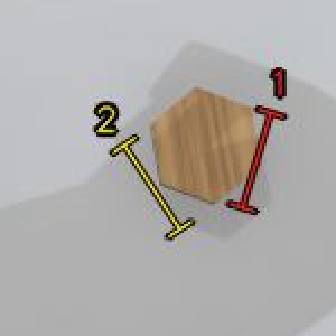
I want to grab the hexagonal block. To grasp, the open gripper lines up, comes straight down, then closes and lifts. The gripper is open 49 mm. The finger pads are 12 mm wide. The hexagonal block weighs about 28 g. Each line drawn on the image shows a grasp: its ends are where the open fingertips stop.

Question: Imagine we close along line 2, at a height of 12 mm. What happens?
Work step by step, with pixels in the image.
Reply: Open fingertips: [124, 145] and [179, 229]
Way in: clear.
The fingers overlap it by 10 mm from their tips.
They meet a corner or a slope.
That's too steep for friction to hold.
Answer: It slips out as the fingers close.
